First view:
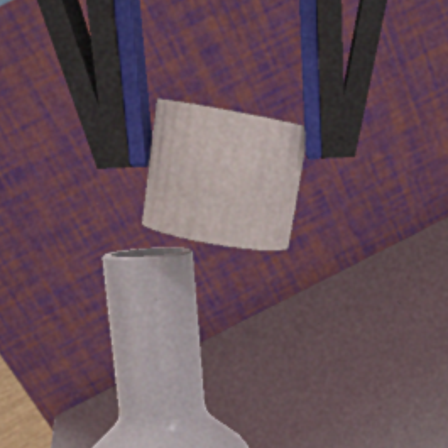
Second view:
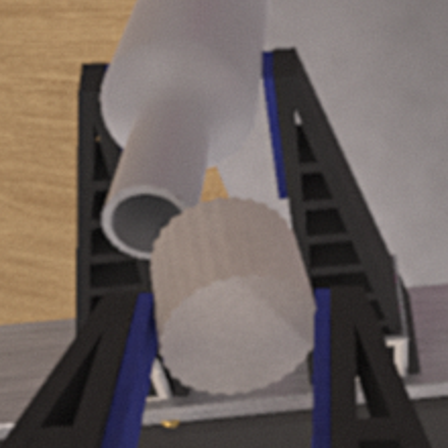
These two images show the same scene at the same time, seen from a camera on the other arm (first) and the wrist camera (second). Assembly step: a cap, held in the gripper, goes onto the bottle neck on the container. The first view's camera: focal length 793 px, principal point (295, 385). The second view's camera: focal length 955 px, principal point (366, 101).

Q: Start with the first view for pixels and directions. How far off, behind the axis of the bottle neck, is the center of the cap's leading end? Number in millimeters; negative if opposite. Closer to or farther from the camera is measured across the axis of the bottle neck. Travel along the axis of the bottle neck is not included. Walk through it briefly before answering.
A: The first view: leading end at (216, 234), bottle neck at (147, 252)
The second view: leading end at (224, 255), bottle neck at (148, 224)
Let g be the gap along the axis, d the offset away from the first view's camera, and s the offset to the right in the first view
s ≈ 8.0 mm
In the first view it looks 1.5 mm out along the axis: 0.99 g + 0.1 d = 1.5
In the second view it looks 1.6 mm out along the axis: 0.63 g - 0.7 d - 0.34 s = 1.6
Solving: g = 2.0 mm, d = -4.4 mm
=> -4.4

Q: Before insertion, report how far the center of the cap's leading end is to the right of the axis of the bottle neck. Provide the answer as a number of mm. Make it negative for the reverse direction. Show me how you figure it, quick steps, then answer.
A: Leading end at (216, 234), bottle neck at (147, 252)
Gap along the axis ≈ 2.0 mm
Pushed straight on, it lands at (217, 252)
Its miss has a component of 69.4 px to the right
Scale that way ≈ 8.66 px/mm
Offset = 69.4 / 8.66 = 8.0 mm
=> 8.0

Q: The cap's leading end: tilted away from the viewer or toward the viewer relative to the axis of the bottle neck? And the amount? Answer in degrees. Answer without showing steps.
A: 3 degrees away

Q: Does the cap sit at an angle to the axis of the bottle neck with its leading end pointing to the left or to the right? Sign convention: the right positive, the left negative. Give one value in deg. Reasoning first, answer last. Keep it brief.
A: Leading end at (216, 234)
10 mm back along its center line: (229, 144)
If it were straight, that would be at (209, 143)
The difference has a component of 19.5 px to the right
At about 9.09 px/mm, that's 19.5 / 9.09 = 2.1 mm
Its back end leans asin(2.1 / 10) = 12° that way, so its leading end points to the left
=> -12
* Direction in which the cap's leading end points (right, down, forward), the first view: [-0.18, 0.94, 0.28]
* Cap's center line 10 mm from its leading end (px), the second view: (236, 315)
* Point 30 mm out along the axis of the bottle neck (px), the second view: (93, 435)
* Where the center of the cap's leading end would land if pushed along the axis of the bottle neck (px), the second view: (225, 244)

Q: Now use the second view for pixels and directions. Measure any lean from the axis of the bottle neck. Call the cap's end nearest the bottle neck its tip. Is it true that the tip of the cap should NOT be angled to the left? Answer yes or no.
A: yes

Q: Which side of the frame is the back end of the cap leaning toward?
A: Right
